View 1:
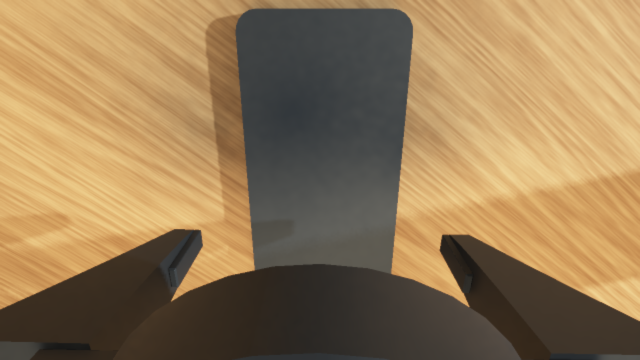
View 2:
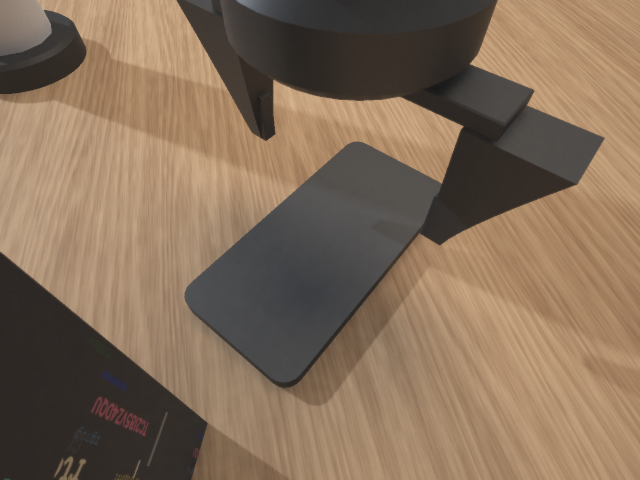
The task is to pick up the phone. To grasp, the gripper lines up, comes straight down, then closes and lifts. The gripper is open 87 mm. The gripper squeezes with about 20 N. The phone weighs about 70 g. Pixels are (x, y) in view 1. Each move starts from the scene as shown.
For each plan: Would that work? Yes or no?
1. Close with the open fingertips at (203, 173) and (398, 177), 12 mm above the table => No
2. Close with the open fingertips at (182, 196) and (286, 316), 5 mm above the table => No
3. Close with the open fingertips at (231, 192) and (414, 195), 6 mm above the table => Yes
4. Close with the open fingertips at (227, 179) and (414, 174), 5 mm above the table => Yes
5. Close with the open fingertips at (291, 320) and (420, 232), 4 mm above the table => No
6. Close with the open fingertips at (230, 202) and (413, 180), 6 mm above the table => Yes
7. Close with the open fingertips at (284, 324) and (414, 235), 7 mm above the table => No
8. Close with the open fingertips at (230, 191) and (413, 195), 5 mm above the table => Yes
